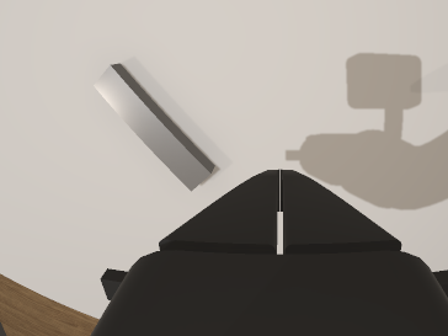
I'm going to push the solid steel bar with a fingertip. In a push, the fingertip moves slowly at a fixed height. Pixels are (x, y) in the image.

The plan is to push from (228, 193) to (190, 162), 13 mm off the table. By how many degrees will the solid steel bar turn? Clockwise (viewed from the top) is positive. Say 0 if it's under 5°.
0
